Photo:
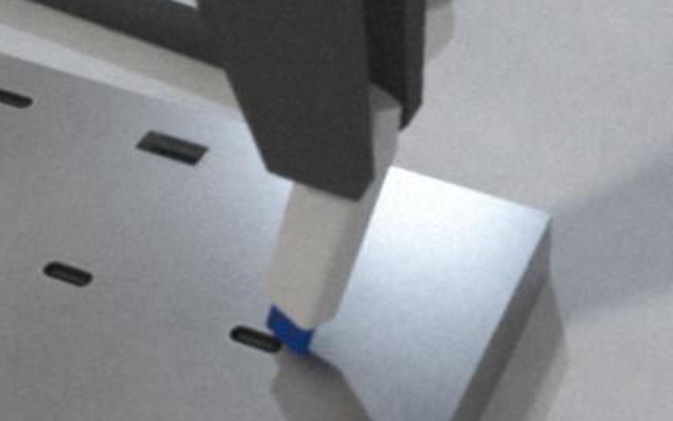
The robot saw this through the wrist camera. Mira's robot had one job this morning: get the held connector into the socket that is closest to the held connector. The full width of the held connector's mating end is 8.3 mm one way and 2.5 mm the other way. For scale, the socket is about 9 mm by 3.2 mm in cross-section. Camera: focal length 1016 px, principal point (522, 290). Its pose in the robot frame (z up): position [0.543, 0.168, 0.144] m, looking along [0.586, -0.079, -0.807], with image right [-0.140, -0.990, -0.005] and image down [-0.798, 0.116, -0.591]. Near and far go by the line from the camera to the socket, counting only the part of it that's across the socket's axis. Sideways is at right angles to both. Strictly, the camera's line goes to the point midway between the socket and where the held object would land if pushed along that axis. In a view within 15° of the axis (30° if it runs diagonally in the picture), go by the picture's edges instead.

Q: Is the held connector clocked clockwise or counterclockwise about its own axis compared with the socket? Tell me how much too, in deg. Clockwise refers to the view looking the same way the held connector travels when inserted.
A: Clockwise, 18 deg
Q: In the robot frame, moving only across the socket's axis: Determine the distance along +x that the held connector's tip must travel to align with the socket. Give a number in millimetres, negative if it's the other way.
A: 1.2
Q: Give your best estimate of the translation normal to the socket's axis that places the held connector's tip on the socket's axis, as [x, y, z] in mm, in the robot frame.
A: [1.2, 4.7, 0.0]
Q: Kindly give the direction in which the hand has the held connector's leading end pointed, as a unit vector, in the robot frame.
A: [-0.21, 0.41, -0.89]
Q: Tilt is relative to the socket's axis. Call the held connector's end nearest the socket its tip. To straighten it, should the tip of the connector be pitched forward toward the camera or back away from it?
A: The tip should be pitched back away from the camera.
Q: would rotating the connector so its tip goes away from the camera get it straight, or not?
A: yes
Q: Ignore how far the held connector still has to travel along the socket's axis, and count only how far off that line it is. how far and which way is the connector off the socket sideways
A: 4.1 mm right
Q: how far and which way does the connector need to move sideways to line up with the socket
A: 4.1 mm left
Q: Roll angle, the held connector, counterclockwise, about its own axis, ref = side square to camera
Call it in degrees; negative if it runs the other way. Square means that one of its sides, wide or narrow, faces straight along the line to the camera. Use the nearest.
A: -35
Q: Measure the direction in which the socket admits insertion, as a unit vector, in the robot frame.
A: [0.00, 0.00, -1.00]
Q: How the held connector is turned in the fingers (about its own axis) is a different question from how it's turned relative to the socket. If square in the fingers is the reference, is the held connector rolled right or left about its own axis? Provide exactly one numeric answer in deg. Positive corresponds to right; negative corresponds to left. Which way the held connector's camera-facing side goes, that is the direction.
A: -22
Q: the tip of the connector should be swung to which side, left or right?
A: right
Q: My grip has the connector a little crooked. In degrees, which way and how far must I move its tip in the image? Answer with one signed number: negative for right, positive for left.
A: -27°
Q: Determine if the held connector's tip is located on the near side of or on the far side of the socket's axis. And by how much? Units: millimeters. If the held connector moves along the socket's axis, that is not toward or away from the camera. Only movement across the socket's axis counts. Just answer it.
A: Near side, 2.4 mm
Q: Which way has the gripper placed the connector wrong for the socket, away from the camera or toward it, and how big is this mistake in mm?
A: Toward the camera, 2.4 mm.
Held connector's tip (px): (286, 338)
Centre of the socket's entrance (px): (256, 339)
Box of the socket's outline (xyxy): [229, 325, 283, 354]
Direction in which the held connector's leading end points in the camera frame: [-0.37, 0.74, 0.56]
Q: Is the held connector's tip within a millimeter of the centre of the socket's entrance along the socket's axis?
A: Yes
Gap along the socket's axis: 0.9 mm
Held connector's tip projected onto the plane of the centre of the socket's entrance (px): (287, 342)
